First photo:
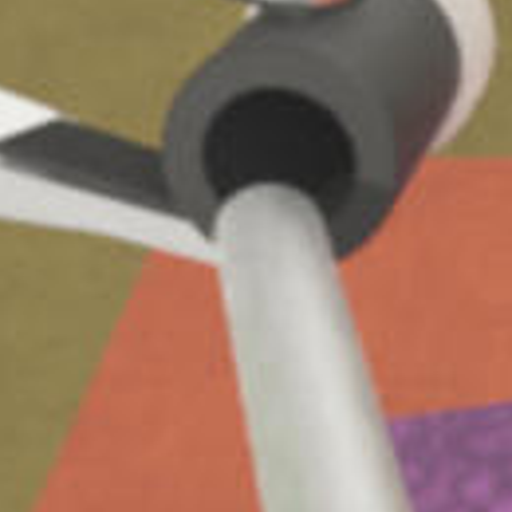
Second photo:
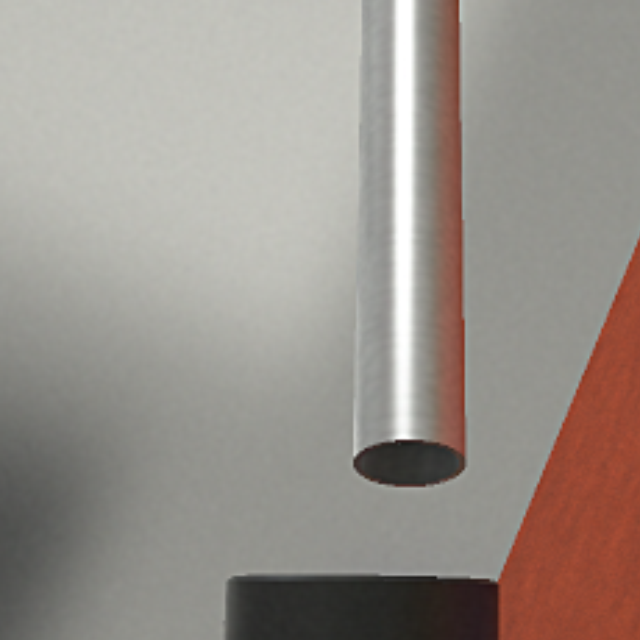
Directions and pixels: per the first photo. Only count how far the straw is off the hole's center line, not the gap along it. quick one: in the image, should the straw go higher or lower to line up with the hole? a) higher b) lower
a
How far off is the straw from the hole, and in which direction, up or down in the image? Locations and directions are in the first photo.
3 mm down
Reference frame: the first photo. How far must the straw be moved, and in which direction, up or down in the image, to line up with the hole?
3 mm up
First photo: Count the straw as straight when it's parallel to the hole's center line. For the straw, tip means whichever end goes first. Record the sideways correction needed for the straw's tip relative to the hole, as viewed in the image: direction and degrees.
Right, 19°
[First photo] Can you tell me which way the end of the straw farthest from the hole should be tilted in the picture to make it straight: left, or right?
Left
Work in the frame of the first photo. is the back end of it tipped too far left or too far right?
right
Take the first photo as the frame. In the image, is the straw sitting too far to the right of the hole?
Yes
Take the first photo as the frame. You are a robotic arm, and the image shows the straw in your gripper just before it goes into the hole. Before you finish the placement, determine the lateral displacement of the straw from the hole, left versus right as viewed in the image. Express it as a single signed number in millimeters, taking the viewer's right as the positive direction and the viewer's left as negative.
+1 mm
